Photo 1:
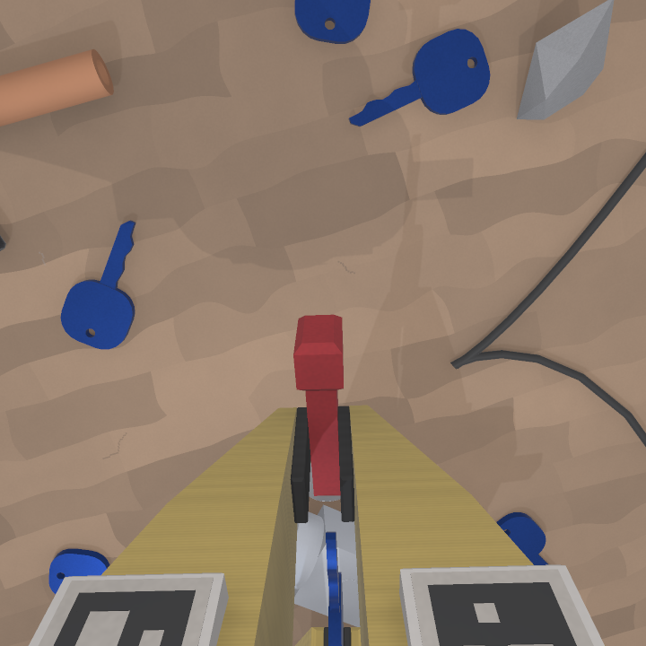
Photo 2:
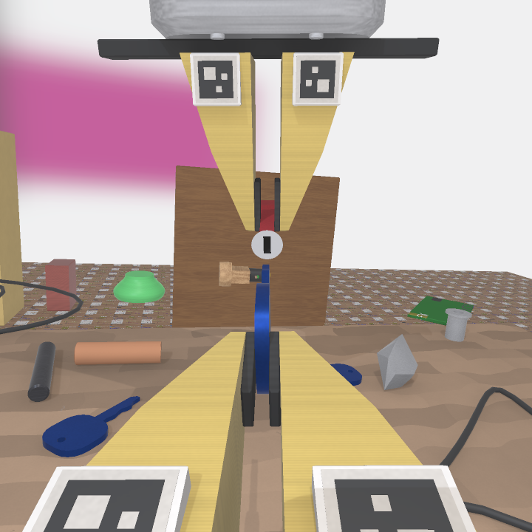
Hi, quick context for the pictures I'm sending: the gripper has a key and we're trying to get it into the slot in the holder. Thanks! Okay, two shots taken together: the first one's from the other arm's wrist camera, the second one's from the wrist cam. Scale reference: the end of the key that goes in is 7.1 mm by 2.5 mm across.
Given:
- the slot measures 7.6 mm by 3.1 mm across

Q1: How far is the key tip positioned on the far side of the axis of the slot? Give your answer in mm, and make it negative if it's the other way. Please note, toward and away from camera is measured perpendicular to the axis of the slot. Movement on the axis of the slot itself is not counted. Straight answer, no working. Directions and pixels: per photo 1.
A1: 0.0
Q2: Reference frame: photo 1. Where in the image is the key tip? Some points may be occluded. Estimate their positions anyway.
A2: [330, 536]
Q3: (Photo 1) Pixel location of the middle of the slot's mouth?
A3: [327, 478]
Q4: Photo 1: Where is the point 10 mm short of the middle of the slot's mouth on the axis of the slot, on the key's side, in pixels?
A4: [329, 507]
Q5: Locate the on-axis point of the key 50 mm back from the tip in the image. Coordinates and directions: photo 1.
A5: [337, 641]
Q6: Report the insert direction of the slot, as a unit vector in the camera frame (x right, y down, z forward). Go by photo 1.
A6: [-0.05, -0.86, -0.50]
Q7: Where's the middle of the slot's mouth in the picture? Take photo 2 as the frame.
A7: [267, 245]
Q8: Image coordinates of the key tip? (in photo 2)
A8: [266, 267]
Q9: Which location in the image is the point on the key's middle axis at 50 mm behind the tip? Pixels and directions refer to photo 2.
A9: [263, 353]
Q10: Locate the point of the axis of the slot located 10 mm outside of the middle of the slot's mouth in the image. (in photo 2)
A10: [266, 255]
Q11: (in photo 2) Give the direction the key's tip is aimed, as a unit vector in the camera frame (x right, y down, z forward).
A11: [0.01, -0.45, 0.89]
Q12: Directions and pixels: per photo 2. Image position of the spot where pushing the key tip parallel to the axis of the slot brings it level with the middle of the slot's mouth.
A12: [266, 244]
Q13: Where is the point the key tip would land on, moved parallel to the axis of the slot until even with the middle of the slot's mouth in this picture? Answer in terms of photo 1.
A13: [327, 479]
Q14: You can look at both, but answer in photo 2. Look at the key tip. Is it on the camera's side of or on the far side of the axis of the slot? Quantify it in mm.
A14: 0.0 mm
